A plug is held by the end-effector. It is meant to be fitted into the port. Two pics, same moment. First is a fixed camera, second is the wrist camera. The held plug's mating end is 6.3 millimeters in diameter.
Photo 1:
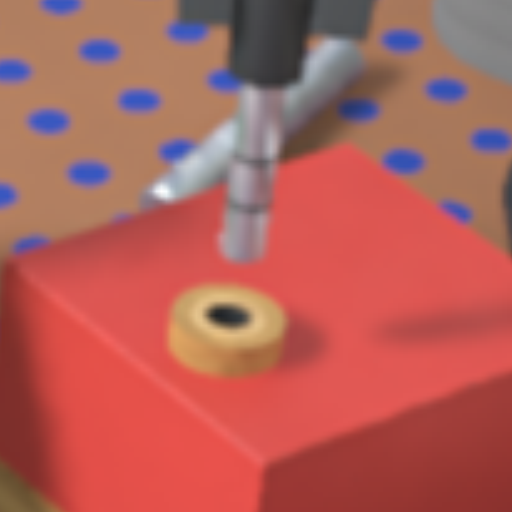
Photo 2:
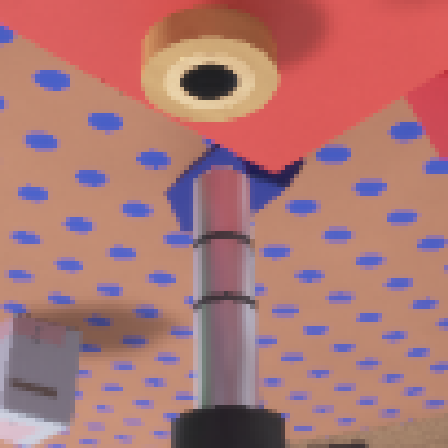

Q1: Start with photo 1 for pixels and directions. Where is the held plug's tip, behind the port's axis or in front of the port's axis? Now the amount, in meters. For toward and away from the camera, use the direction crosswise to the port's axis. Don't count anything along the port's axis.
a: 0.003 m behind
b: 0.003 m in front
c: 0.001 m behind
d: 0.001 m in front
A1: b
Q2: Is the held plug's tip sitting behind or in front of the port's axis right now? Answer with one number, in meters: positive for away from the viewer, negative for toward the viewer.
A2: -0.003
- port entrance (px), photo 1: [228, 316]
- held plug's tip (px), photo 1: [242, 255]
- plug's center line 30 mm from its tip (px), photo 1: [265, 69]
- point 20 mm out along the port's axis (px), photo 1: [243, 195]
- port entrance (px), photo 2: [209, 81]
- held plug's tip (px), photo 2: [221, 177]
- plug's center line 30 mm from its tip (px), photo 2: [228, 424]
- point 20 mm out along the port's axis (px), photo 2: [213, 225]
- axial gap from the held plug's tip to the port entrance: 0.012 m
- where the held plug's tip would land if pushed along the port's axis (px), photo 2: [218, 96]
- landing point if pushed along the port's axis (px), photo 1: [233, 328]
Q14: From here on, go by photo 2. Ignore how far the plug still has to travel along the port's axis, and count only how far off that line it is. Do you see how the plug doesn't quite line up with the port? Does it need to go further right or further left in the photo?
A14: It needs to go further left.
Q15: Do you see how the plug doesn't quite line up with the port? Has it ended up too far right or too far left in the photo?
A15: It's ended up too far right.
